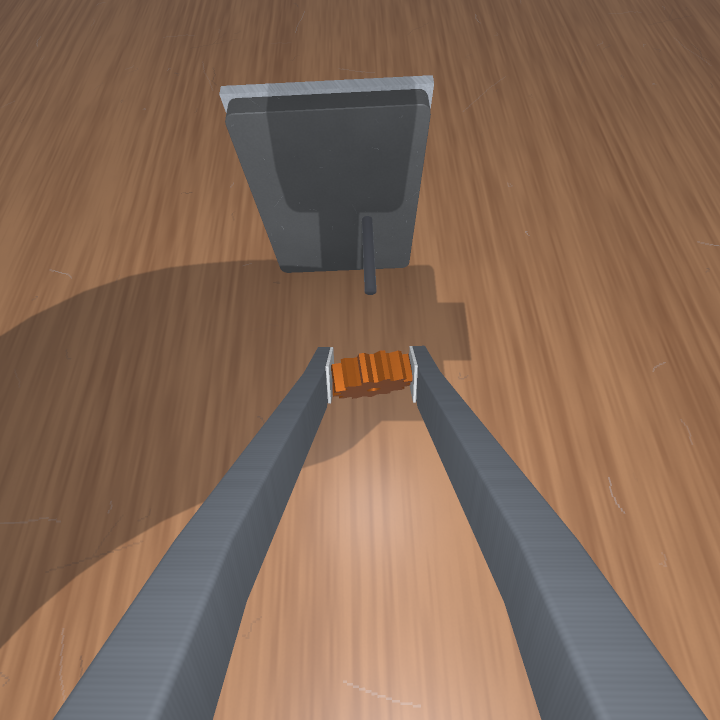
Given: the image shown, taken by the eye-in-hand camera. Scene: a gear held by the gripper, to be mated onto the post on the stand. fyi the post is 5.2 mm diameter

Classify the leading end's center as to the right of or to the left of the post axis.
Left
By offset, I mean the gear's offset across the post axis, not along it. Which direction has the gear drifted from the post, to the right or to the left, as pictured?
It has drifted to the left.
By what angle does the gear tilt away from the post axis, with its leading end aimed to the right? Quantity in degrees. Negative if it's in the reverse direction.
-7
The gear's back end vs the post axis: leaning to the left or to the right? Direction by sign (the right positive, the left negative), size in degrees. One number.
+7
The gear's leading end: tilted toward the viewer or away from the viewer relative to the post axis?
Toward
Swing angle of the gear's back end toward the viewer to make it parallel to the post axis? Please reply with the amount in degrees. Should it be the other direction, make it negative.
+7
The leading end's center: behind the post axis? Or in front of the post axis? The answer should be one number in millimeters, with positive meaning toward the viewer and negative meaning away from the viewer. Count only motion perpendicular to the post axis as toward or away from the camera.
+5
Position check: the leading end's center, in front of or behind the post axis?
In front
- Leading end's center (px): (369, 363)
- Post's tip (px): (370, 291)
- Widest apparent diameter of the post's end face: 12 px
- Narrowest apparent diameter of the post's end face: 7 px
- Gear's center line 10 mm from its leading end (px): (373, 389)
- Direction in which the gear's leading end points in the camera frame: [-0.16, -0.95, 0.28]
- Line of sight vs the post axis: 56°
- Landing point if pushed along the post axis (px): (365, 284)
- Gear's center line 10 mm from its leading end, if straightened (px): (370, 388)
